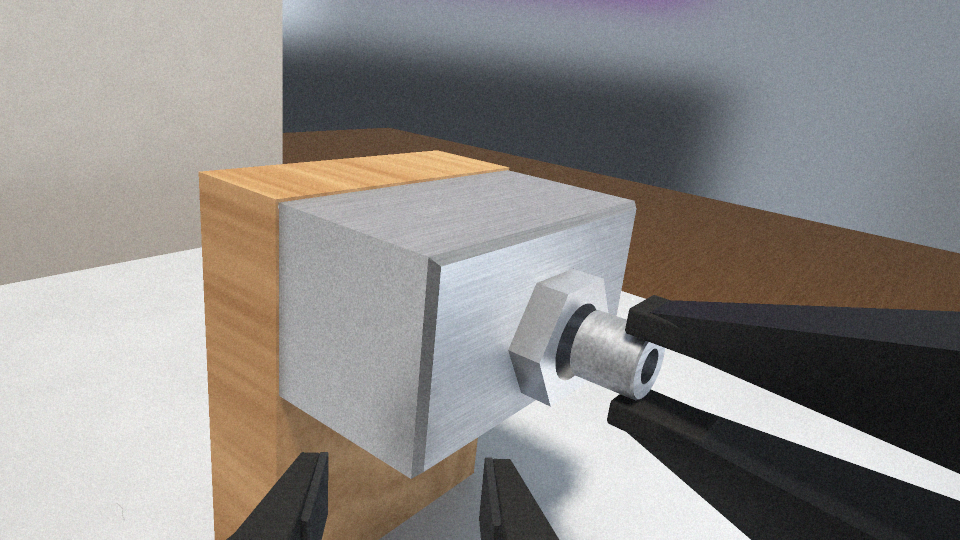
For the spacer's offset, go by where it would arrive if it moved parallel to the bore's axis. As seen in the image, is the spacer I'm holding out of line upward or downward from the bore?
upward
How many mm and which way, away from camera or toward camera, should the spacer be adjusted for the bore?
1.2 mm away from the camera.
